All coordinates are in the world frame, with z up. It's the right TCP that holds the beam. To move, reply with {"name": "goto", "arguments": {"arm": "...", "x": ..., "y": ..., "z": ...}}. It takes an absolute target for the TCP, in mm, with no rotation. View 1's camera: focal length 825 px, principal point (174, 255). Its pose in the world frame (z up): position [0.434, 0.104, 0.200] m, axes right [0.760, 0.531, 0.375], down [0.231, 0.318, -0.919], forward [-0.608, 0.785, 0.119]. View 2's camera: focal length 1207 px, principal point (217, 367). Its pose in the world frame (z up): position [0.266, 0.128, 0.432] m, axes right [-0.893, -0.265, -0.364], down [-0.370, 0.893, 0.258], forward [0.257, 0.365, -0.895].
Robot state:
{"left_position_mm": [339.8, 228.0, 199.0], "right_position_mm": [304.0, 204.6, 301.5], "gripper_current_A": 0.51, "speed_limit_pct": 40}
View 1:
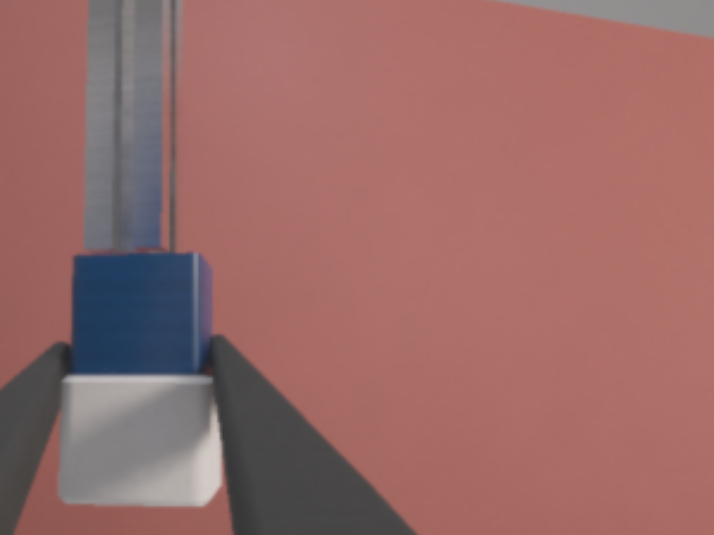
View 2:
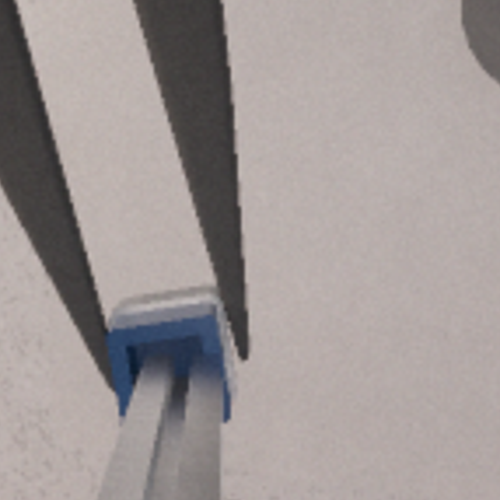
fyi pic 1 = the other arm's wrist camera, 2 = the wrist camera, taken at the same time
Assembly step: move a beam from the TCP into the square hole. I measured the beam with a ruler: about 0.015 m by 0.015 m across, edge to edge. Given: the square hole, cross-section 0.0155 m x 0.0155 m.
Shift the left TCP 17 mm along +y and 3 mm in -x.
{"name": "goto", "arguments": {"arm": "left", "x": 336.8, "y": 245.0, "z": 199.0}}
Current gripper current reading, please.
0.51 A
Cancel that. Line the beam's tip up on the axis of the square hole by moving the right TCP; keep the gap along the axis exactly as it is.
{"name": "goto", "arguments": {"arm": "right", "x": 307.7, "y": 203.0, "z": 302.4}}
